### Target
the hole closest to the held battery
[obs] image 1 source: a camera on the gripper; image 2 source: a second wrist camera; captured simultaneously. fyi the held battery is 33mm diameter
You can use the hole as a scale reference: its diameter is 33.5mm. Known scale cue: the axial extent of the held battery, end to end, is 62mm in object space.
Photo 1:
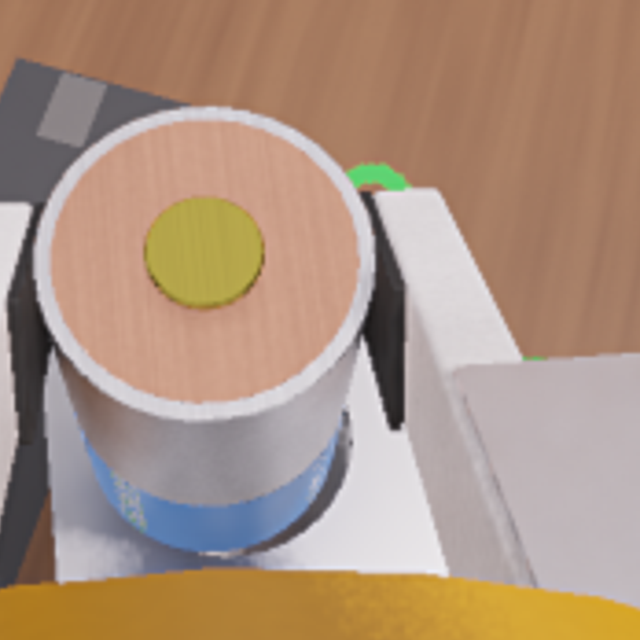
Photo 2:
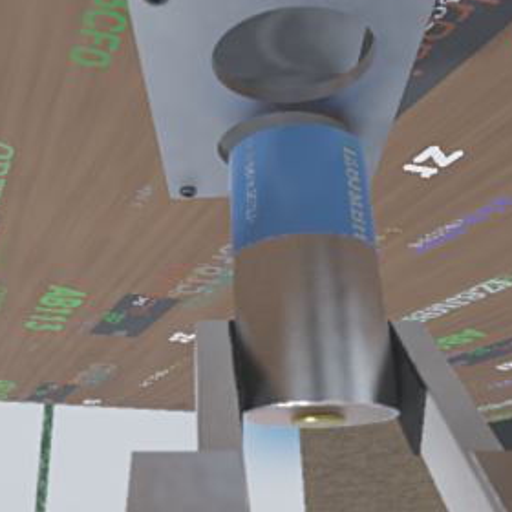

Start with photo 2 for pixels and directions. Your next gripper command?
Shift the held battery 2.6 mm left. Then slide it straight in.
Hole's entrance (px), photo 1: (229, 437)
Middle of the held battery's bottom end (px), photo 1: (210, 433)
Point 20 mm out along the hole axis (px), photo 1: (230, 392)
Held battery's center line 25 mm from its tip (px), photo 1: (208, 375)
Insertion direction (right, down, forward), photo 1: [0.01, 0.52, 0.85]
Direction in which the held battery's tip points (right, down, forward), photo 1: [0.01, 0.52, 0.85]
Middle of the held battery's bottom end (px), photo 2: (295, 157)
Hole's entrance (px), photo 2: (284, 146)
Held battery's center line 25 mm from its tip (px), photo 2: (303, 252)
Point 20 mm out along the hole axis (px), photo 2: (290, 220)
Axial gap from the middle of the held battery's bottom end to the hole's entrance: 3.0 mm
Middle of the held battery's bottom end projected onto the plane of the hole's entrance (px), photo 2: (294, 146)
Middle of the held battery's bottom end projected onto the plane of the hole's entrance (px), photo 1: (211, 439)
